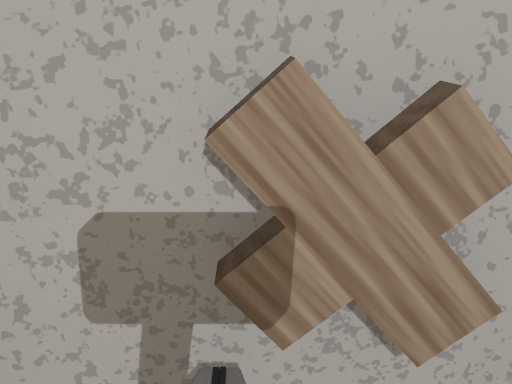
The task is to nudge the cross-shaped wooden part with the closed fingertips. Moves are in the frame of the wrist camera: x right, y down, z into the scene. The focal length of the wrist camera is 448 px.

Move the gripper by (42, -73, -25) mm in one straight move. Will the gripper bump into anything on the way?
Yes

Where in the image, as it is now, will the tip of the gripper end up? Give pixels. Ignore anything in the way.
(375, 125)
